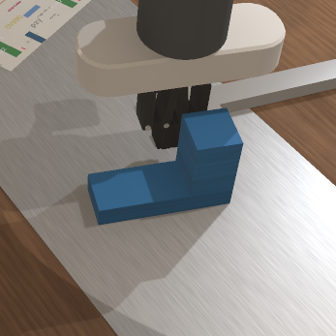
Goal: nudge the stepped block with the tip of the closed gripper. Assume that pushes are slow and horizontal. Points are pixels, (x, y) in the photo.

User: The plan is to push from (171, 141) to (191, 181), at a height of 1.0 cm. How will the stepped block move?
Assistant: It slides, and turns clockwise by about 10° (seen from above).
